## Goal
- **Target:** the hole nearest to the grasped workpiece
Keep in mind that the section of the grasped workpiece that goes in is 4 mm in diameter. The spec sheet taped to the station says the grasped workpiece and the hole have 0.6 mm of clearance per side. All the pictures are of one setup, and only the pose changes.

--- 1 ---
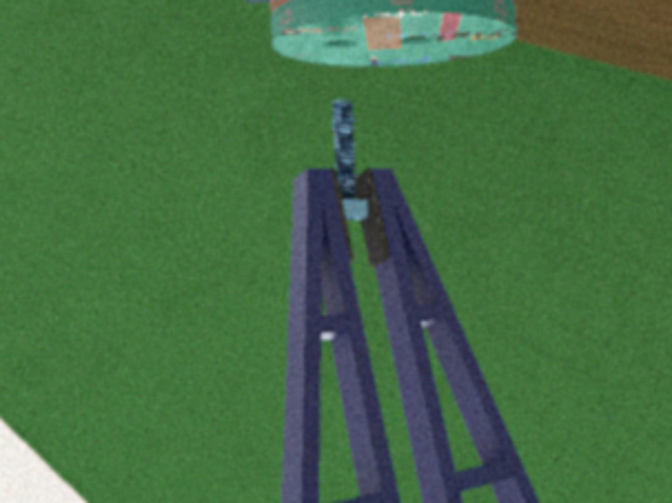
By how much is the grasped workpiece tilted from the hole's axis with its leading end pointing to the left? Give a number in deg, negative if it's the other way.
0
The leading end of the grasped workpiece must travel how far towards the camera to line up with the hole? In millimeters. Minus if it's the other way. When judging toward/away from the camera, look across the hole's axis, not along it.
0
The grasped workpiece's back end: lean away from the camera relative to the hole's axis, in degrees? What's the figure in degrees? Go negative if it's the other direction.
0
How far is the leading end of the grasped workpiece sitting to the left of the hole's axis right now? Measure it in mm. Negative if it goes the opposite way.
0
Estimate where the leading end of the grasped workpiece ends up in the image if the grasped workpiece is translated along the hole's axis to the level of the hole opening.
x=340, y=44

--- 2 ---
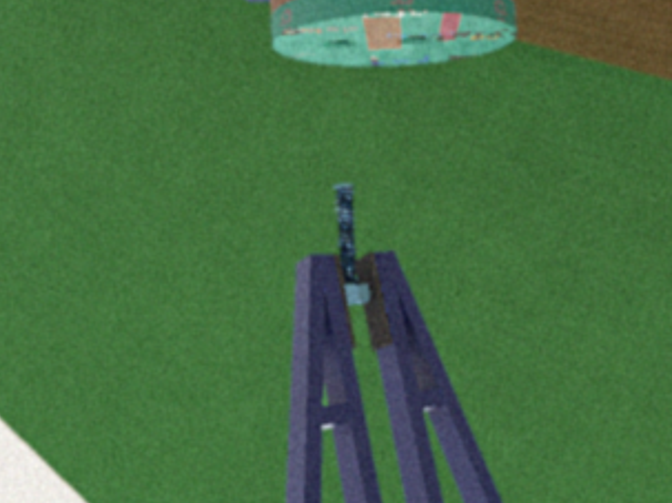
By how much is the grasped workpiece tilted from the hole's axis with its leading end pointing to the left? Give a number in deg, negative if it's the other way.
0
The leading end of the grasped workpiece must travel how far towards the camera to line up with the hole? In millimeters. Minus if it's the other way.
1
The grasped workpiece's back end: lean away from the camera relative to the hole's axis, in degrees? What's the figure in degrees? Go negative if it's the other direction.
0
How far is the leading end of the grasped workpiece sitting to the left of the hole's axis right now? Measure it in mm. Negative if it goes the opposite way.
0
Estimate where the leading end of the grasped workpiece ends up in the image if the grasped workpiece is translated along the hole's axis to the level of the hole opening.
x=338, y=44

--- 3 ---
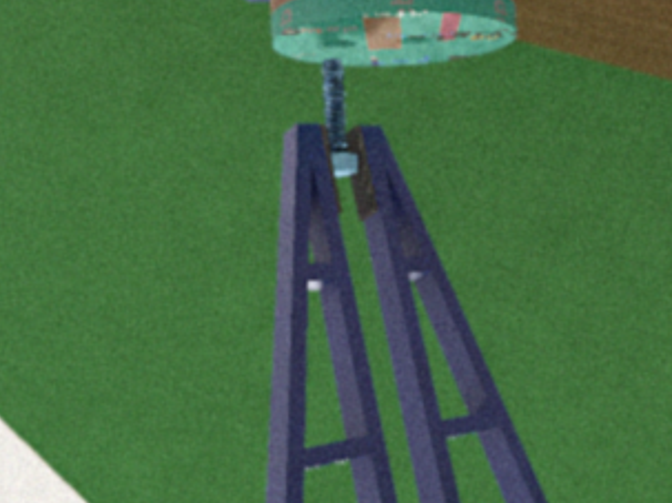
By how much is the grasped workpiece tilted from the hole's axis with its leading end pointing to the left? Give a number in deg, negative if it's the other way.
0
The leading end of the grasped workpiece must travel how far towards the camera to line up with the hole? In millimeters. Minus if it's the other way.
3
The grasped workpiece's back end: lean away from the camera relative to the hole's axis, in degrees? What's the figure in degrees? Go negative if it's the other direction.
-4
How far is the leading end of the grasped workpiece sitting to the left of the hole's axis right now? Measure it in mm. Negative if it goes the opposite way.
2
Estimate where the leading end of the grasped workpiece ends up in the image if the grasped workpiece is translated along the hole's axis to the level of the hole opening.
x=332, y=48

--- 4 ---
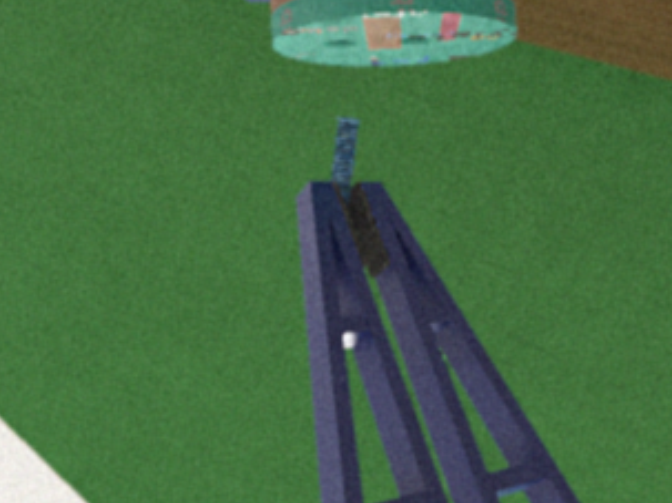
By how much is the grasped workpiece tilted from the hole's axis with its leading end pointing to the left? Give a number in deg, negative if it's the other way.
-9
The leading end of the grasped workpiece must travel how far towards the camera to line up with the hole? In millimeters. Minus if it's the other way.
-4
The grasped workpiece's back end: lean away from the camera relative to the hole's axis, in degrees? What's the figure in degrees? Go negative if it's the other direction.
16
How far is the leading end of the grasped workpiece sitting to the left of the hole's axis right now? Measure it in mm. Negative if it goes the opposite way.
-1
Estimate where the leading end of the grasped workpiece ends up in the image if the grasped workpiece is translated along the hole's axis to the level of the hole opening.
x=345, y=39
